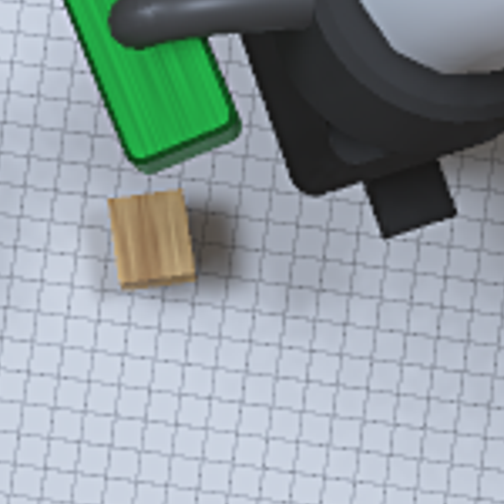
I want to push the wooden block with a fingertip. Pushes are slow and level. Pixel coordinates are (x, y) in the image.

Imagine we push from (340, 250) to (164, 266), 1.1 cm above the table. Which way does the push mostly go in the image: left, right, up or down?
left

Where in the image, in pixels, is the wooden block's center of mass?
(152, 240)

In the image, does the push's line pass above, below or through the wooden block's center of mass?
Below it

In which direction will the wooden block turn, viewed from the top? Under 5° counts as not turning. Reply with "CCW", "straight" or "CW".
CW
